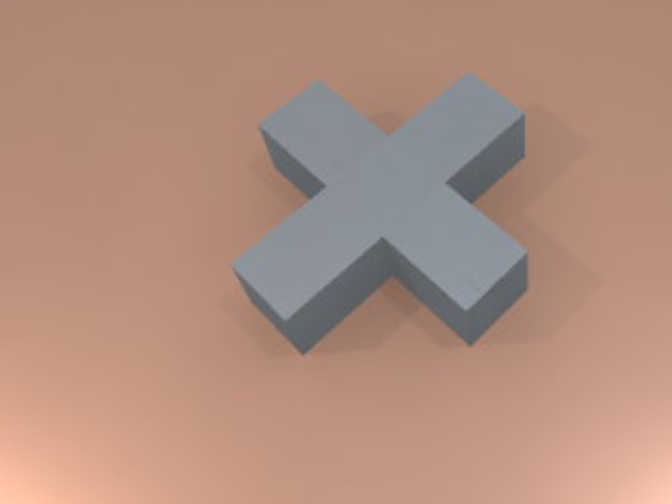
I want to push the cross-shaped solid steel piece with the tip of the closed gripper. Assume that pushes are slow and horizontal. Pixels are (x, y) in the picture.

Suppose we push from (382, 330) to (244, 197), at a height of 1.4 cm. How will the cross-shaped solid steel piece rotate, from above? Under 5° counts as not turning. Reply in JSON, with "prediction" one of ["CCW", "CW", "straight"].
{"prediction": "CW"}
